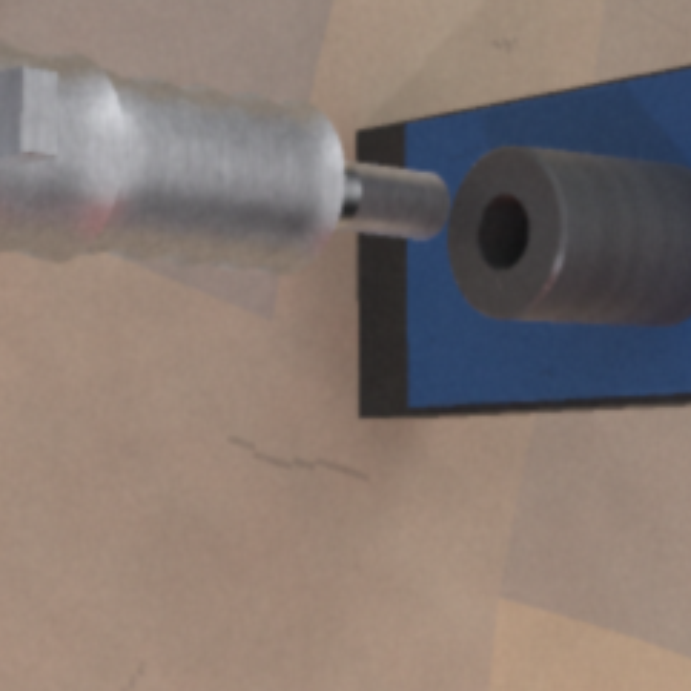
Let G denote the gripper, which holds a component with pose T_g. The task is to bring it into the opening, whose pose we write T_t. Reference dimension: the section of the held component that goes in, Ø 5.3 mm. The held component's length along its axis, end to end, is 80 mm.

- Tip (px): [427, 206]
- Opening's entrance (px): [502, 232]
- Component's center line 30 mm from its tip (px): [120, 166]
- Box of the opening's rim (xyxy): [477, 195, 527, 269]
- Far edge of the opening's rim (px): [477, 230]
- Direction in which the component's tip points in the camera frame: [0.76, 0.02, 0.65]
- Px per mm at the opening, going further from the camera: 8.9
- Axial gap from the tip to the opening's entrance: 2.1 mm
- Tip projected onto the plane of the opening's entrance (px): [447, 208]
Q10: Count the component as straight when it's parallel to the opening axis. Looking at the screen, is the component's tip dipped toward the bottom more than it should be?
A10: Yes
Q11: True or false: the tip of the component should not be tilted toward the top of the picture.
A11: False
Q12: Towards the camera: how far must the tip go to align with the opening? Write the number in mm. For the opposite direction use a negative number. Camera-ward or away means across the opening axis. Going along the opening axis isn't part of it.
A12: +6.6
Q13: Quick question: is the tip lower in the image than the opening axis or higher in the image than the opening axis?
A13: Higher
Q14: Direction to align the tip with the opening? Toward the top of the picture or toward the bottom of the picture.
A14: Down
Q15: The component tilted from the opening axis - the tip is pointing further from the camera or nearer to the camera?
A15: Further
